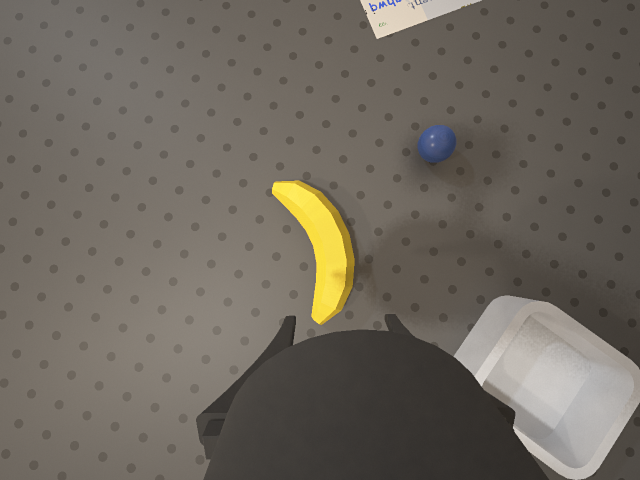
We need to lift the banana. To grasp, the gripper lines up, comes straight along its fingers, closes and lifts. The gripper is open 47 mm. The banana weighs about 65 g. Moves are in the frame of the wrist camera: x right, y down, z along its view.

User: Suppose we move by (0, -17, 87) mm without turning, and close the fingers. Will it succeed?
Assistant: Yes

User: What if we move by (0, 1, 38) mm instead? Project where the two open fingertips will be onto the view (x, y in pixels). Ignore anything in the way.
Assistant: (300, 304) and (371, 303)

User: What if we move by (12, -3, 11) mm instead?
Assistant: (318, 308) and (400, 306)

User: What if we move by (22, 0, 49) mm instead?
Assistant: (333, 300) and (400, 298)

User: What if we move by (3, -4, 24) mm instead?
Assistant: (303, 301) and (379, 300)
